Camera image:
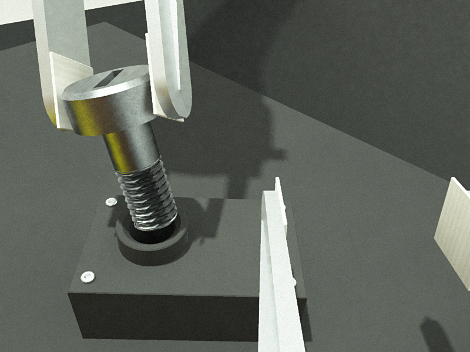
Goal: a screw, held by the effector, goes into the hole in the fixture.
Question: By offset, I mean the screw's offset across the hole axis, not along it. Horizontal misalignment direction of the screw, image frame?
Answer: right
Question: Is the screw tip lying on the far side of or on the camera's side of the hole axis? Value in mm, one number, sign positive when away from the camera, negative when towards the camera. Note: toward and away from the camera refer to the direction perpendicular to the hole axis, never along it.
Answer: -2.2
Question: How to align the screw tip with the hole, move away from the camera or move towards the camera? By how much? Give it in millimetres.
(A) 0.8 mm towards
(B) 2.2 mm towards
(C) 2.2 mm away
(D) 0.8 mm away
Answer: C
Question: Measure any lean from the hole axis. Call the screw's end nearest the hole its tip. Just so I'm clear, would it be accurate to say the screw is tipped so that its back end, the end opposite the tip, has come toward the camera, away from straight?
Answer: No
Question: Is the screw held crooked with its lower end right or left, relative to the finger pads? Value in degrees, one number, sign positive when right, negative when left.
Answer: 0.0
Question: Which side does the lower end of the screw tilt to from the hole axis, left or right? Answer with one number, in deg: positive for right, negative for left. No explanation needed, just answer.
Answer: 10.9
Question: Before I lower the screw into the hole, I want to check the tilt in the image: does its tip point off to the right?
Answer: Yes
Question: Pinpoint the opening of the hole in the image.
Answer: [151, 222]
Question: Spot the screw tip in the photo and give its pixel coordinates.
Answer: [156, 219]
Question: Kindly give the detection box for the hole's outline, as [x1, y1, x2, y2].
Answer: [128, 206, 175, 240]
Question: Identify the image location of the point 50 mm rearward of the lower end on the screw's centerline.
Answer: [110, 81]
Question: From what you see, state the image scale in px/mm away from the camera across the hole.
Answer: 2.0
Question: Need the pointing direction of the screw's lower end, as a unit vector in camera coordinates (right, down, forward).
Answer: [0.20, 0.88, 0.44]
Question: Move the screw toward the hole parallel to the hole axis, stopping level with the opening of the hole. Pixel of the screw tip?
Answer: [157, 226]
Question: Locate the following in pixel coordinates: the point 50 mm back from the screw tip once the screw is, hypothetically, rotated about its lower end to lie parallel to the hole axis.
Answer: [144, 93]
